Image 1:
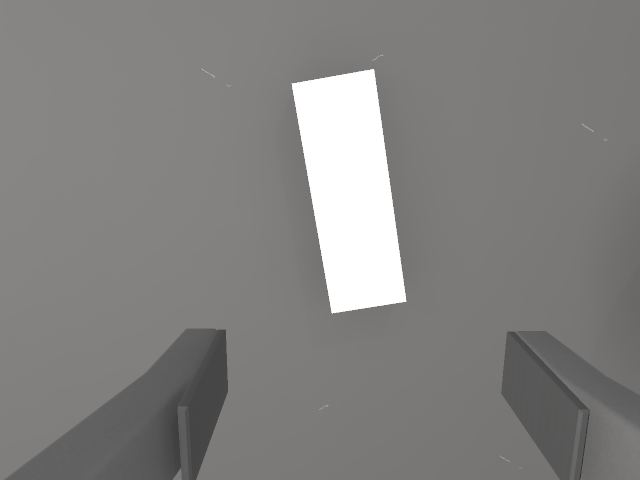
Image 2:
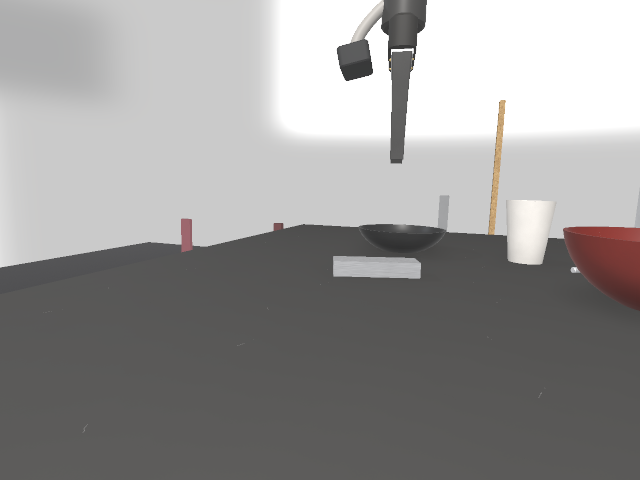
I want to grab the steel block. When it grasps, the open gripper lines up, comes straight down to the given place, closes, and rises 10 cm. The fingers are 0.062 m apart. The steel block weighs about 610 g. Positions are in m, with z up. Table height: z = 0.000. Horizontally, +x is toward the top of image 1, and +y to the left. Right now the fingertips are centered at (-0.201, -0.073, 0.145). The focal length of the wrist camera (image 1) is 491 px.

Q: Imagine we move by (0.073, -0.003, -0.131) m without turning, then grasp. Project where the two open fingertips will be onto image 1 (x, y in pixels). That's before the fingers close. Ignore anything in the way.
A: (281, 80) and (418, 81)

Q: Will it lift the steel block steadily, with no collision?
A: No.
